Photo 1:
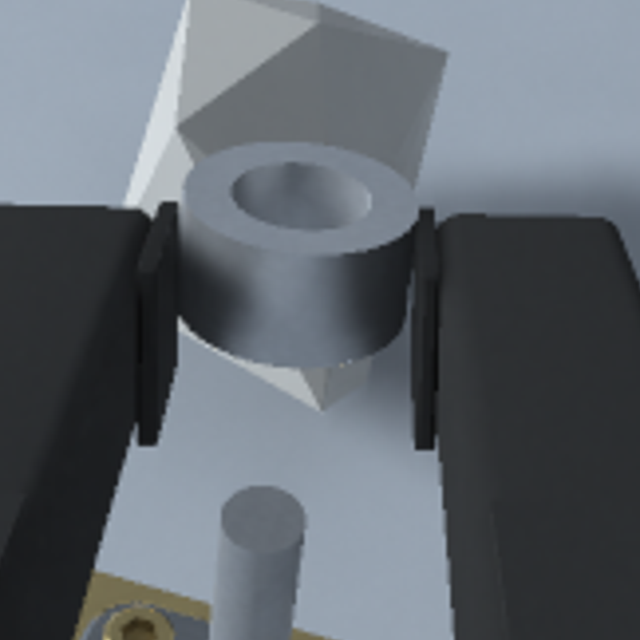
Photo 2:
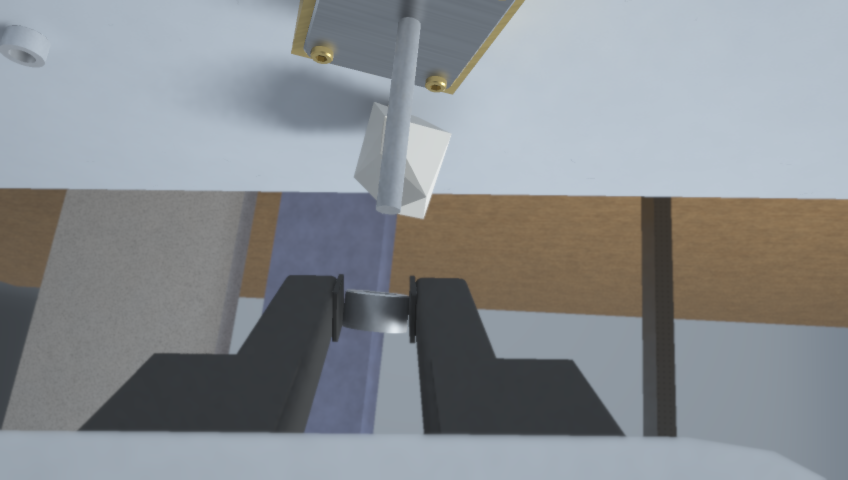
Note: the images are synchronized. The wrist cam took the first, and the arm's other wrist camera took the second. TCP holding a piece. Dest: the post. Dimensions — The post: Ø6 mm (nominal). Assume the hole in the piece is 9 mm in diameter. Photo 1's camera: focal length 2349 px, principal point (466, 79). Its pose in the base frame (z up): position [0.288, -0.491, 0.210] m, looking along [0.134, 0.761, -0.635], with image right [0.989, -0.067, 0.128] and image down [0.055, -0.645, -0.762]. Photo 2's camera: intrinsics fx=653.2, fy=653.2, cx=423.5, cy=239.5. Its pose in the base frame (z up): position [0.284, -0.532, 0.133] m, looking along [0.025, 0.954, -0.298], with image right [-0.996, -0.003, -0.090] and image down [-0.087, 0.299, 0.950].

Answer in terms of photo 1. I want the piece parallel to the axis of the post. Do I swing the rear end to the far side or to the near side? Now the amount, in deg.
Near side, 15°
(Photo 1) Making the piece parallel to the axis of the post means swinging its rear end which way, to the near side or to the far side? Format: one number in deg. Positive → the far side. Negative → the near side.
-15
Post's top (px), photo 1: (263, 518)
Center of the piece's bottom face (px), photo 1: (290, 308)
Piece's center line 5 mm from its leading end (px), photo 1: (297, 241)
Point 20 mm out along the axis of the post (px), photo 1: (285, 321)
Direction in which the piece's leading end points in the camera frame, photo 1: [-0.12, 0.90, 0.42]
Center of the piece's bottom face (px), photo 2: (378, 292)
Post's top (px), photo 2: (388, 210)
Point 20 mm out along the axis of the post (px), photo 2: (379, 290)
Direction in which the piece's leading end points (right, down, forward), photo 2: [0.10, -0.99, 0.05]
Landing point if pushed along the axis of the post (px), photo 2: (387, 211)
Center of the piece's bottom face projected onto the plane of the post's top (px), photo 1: (266, 510)
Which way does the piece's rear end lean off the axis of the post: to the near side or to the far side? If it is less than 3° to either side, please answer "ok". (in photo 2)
Far side
